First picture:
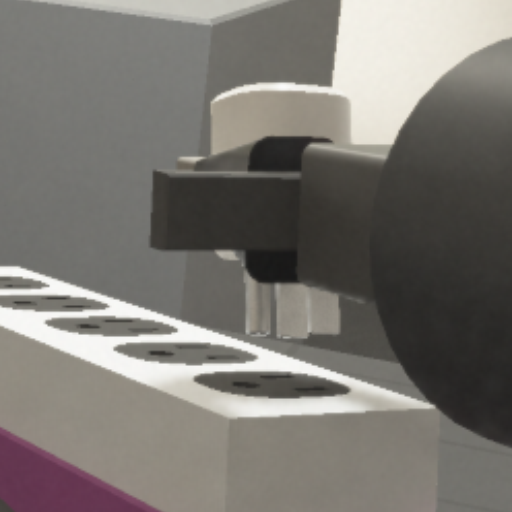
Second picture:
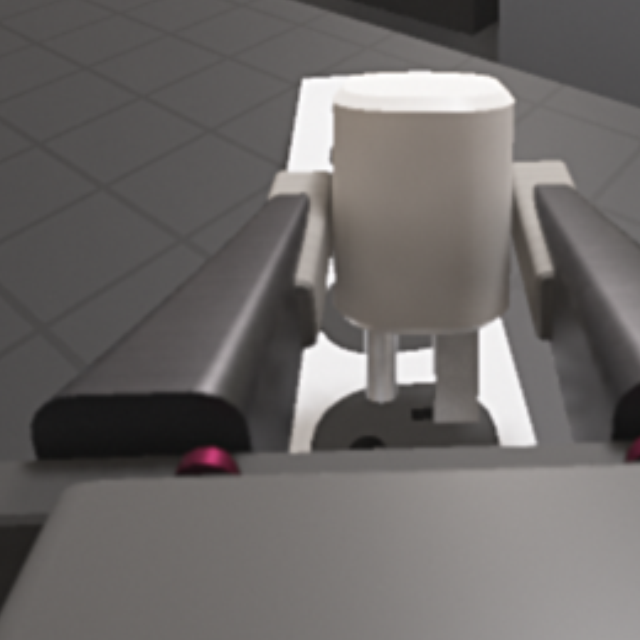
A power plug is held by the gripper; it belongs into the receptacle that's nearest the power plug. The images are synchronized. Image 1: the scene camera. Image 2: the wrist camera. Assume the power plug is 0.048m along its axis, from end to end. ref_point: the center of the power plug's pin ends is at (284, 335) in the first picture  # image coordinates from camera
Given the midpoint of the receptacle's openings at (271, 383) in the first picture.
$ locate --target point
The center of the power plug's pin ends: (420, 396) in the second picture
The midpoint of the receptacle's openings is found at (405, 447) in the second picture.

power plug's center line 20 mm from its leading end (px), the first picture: (282, 233)
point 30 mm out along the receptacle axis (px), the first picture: (278, 230)
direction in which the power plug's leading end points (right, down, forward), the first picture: [-0.01, 0.97, -0.25]
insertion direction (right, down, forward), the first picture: [-0.05, 1.00, -0.03]
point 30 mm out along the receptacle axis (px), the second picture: (396, 284)
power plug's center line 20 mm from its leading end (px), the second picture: (421, 270)
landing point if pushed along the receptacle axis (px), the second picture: (422, 444)
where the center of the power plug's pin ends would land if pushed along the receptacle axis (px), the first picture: (282, 383)
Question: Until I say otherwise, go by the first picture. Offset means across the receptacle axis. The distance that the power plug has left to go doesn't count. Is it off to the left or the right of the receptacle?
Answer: right
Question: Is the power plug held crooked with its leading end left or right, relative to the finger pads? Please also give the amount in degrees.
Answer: 2.6° left
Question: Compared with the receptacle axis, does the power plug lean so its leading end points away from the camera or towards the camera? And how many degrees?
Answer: 12.6° towards
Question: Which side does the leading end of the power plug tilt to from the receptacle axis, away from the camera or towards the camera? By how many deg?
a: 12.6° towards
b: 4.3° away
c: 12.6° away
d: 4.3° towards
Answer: a
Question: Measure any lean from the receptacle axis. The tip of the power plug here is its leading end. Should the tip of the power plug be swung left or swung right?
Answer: It should be swung left.
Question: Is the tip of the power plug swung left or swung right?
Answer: It's swung right.
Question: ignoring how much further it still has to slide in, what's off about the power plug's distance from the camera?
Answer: it's too far
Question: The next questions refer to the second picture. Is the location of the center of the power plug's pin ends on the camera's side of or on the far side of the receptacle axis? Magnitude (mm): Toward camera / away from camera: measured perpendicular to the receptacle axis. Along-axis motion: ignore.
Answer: 0 mm
